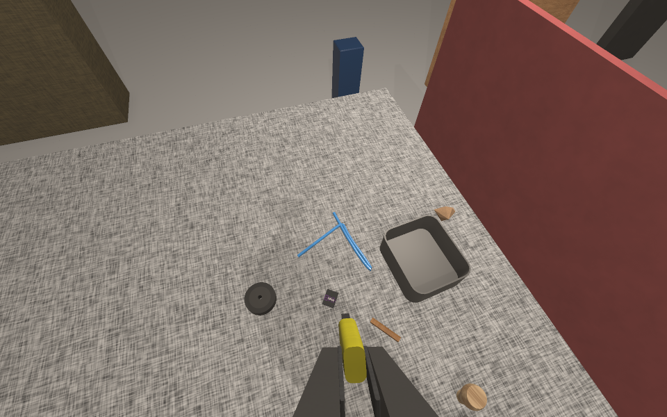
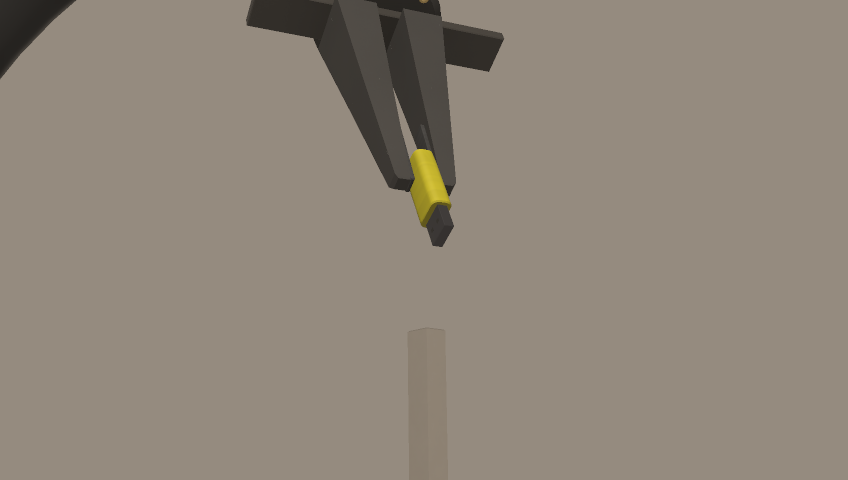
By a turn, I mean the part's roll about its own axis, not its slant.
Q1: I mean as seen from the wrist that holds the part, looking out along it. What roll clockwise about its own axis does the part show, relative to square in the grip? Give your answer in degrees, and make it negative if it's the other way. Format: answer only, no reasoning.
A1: -3.4

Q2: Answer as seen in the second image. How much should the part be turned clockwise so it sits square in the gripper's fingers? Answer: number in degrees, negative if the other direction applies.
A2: -3.4

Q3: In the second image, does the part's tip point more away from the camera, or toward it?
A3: toward
